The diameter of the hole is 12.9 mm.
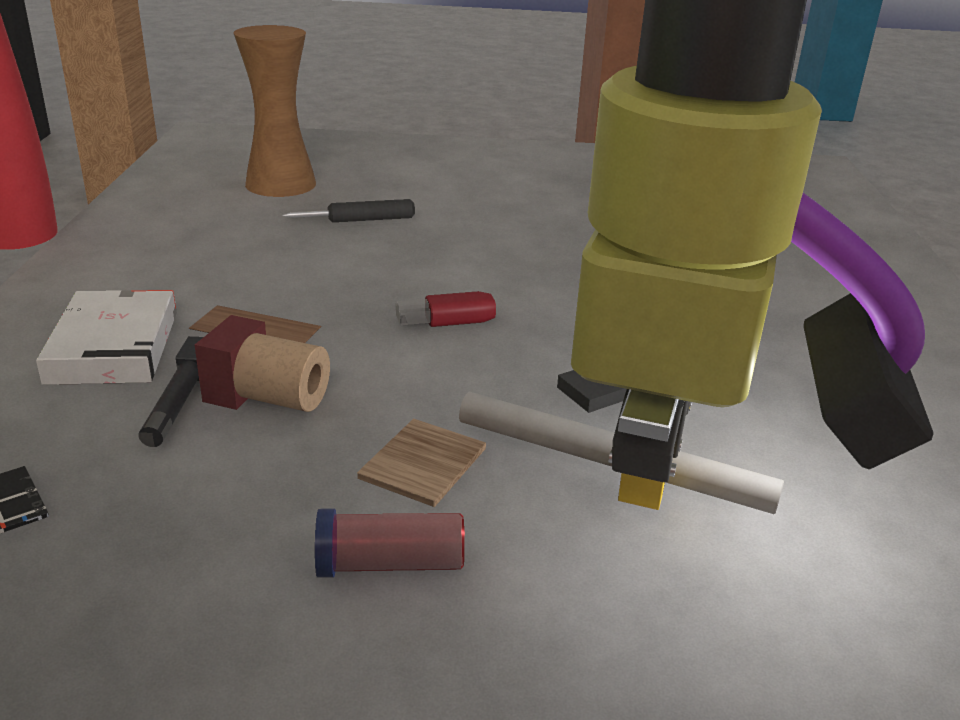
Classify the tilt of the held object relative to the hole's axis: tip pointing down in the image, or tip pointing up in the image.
Up

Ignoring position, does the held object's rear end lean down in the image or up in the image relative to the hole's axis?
Down

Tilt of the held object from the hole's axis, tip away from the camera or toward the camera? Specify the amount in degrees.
4 degrees away

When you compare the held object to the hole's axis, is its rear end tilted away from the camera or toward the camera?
Toward
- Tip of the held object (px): [465, 406]
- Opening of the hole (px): [315, 379]
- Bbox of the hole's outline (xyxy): [308, 364, 322, 394]
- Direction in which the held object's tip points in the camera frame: [-0.92, -0.25, 0.31]
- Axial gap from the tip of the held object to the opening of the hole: 64.8 mm
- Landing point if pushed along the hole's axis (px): [317, 374]
